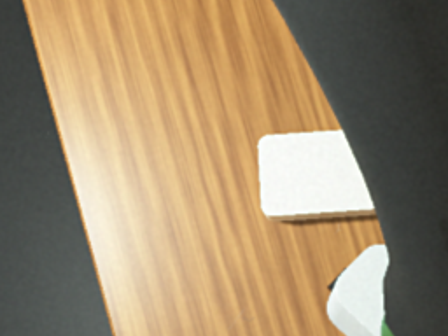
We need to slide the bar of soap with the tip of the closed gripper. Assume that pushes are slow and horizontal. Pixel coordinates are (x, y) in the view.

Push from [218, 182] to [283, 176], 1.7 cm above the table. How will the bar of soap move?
It slides along with almost no turn.
